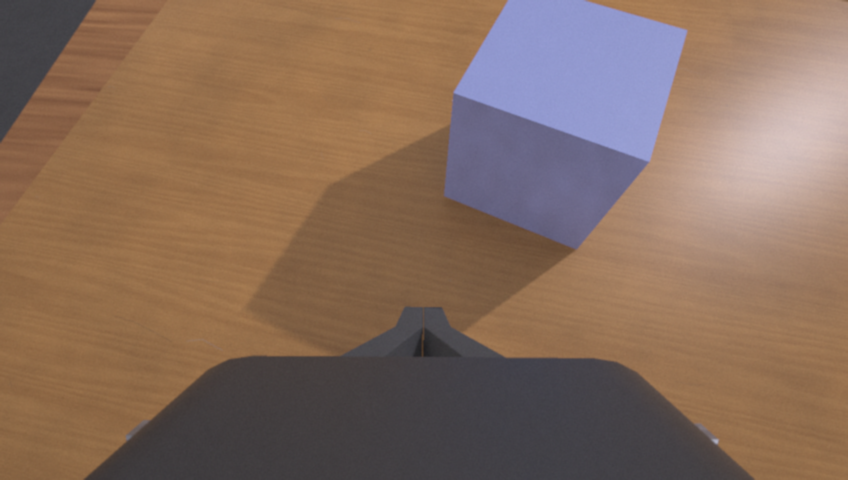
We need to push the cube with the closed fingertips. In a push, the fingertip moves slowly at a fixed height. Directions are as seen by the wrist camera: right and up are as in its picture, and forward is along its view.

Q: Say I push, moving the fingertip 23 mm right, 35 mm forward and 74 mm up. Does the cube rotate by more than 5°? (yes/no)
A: yes
